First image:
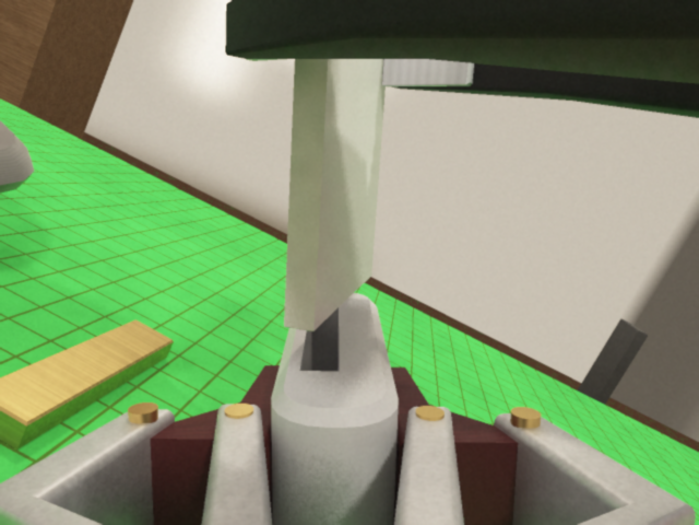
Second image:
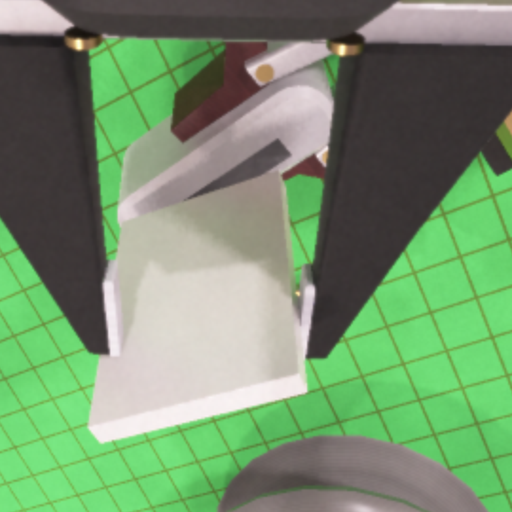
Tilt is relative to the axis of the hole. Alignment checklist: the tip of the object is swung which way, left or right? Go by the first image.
left
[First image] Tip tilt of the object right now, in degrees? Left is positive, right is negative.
+3°
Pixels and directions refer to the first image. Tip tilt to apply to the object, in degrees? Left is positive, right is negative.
-3°
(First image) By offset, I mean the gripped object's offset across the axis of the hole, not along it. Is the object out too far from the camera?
Yes
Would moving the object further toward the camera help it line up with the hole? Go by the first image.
Yes
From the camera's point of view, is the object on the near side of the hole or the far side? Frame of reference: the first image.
The far side.
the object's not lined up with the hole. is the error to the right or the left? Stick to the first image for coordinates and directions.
to the right
